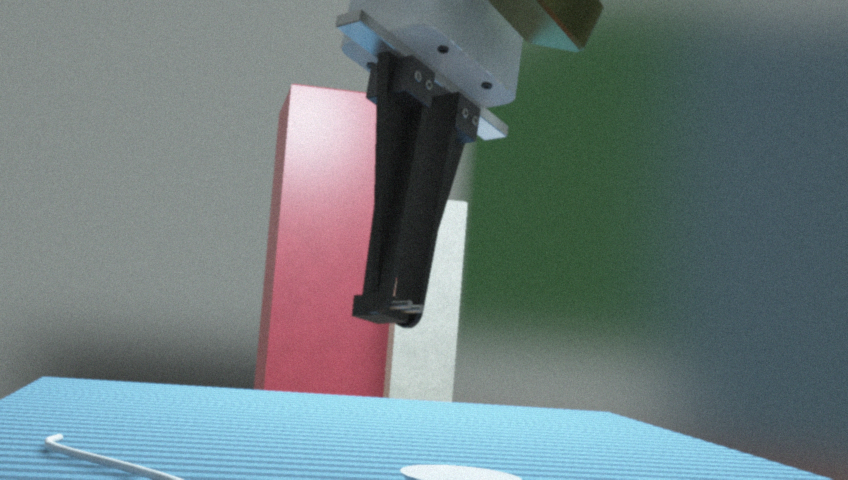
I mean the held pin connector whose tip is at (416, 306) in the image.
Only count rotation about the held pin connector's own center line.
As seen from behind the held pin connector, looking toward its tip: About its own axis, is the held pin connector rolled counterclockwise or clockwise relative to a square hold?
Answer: clockwise
